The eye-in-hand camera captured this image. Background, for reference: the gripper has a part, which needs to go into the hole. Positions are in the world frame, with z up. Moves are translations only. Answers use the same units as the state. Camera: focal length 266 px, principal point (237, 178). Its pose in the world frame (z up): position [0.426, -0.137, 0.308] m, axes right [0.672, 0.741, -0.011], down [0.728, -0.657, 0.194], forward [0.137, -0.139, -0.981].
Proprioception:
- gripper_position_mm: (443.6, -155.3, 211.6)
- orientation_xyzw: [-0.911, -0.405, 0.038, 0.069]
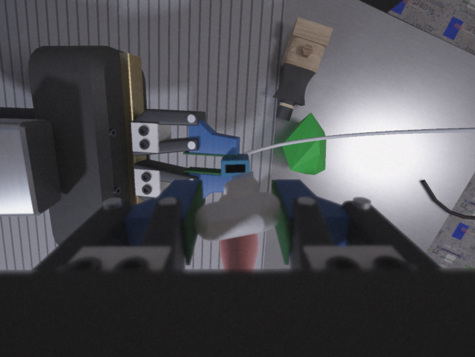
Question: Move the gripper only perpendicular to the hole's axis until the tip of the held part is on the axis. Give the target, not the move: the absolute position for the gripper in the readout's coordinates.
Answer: (441.3, -159.0, 211.6)
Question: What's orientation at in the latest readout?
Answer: [-0.911, -0.405, 0.038, 0.069]
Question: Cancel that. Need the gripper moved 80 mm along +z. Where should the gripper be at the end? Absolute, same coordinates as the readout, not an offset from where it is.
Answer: (443.6, -155.3, 291.6)
